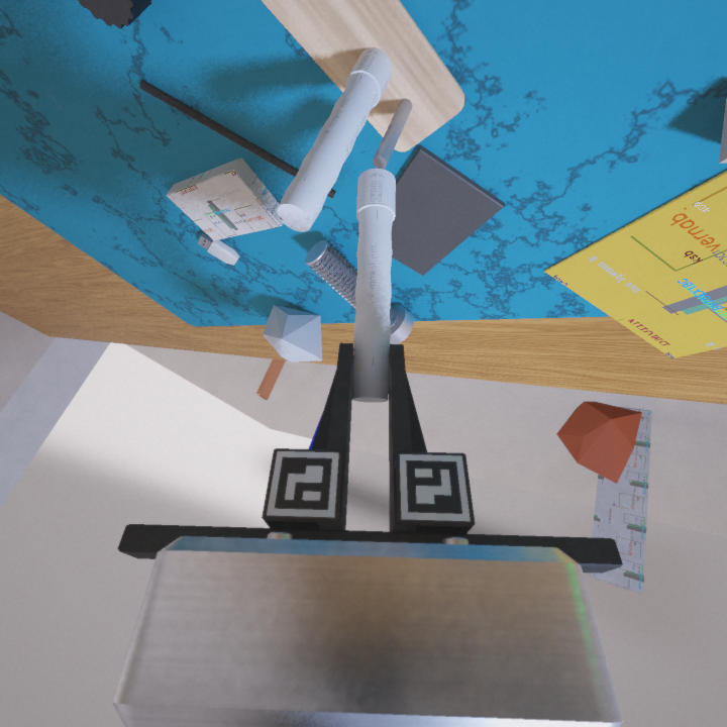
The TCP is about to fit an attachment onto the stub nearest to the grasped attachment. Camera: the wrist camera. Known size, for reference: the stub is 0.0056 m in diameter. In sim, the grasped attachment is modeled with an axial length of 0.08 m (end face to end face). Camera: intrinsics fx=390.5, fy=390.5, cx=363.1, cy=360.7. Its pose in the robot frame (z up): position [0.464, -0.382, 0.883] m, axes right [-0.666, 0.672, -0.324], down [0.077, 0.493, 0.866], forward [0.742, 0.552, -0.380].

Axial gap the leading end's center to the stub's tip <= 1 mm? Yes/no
no
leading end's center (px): (376, 181)
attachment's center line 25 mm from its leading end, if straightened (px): (353, 232)
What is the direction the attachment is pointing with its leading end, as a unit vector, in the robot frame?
[0.08, -0.32, -0.94]
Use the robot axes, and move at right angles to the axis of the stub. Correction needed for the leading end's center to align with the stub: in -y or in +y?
-y
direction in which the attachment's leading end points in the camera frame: [0.03, -0.97, 0.24]
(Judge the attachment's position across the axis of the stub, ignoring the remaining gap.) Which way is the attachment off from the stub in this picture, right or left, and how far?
Right, 1.8 mm
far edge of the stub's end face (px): (377, 168)
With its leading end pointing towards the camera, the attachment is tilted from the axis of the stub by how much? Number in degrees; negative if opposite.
4.4
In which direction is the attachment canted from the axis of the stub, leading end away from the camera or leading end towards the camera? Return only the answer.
towards
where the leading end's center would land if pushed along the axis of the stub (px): (385, 162)
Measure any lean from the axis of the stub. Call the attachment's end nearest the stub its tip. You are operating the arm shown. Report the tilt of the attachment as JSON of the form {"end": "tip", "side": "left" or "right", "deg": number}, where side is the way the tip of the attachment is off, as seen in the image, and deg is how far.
{"end": "tip", "side": "left", "deg": 19.0}
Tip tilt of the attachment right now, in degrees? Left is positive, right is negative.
+19.0°
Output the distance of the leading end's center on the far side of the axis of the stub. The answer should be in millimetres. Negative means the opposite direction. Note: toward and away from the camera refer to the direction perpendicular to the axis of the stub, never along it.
-1.3
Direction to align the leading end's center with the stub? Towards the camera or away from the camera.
away
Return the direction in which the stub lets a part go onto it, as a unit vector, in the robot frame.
[0.00, 0.00, -1.00]
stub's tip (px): (379, 162)
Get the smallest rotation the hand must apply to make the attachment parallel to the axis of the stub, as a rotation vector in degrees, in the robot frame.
[19, 5, 0]
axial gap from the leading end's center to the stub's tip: 10.2 mm
